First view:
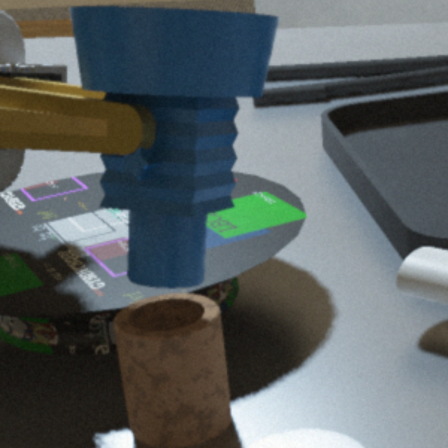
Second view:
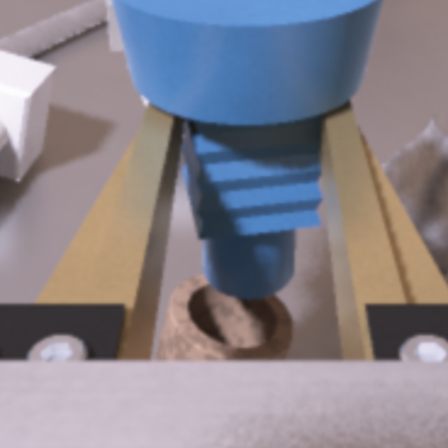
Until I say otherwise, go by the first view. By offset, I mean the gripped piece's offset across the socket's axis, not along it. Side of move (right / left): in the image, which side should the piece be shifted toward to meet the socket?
Left
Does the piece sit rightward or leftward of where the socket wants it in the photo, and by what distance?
Rightward, 0.8 mm
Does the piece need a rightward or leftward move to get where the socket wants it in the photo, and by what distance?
Leftward, 0.8 mm
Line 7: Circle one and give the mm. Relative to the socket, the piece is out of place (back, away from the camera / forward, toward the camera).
Forward, toward the camera, 1.8 mm
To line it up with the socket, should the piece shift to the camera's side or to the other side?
the other side
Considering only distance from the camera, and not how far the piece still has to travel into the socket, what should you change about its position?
Move it farther from the camera
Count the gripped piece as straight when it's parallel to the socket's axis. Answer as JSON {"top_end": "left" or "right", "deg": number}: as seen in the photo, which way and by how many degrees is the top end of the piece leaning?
{"top_end": "right", "deg": 9}
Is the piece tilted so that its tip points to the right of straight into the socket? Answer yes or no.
no
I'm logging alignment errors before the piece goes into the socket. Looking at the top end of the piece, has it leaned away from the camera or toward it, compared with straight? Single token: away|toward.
away
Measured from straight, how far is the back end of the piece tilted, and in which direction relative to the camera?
11°, away from the camera
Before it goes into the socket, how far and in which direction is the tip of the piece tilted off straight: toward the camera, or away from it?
11° toward the camera
